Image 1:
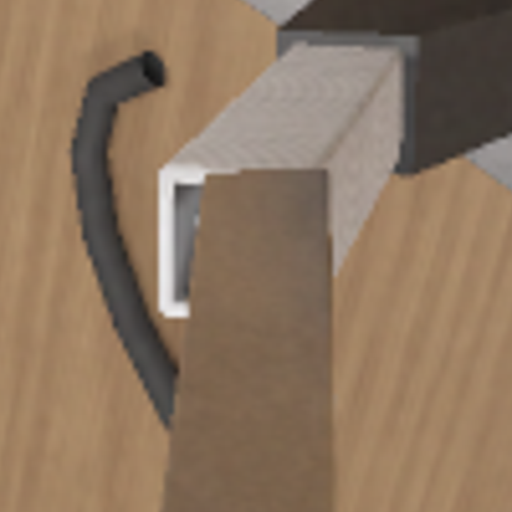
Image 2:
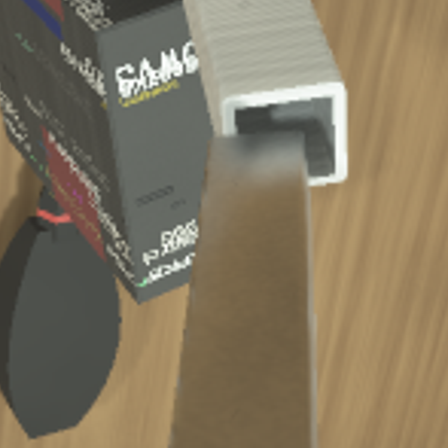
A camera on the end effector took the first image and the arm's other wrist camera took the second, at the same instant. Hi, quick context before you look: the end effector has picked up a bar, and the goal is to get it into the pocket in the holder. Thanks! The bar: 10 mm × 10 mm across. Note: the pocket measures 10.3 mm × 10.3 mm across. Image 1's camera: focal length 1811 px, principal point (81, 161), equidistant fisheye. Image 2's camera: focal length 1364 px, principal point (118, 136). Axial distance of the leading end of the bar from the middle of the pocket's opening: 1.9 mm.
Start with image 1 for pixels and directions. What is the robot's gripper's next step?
Tilt the bar's back end 9.9° left and 10.9° up in the image, pivoting on its leading end. Shift the bar 3.1 mm left and 2.6 mm down in the image. Then push it straight in.
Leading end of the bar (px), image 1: (268, 226)
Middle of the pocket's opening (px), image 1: (234, 247)
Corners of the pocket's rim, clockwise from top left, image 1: (172, 182), (297, 190), (295, 313), (172, 303)
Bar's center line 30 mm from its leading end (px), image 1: (257, 433)
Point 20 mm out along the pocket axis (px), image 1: (175, 324)
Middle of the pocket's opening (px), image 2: (286, 142)
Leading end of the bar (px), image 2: (260, 176)
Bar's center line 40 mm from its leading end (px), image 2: (249, 402)
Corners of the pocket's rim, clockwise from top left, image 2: (234, 108), (333, 95), (335, 174), (240, 188)
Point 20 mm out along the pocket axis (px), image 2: (324, 265)
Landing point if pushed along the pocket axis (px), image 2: (257, 166)
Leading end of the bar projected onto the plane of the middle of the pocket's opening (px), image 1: (273, 220)
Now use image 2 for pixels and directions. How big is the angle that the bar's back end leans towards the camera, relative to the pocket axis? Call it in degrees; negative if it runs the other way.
12.7
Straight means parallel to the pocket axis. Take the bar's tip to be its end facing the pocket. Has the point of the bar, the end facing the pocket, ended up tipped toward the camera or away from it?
Away from it
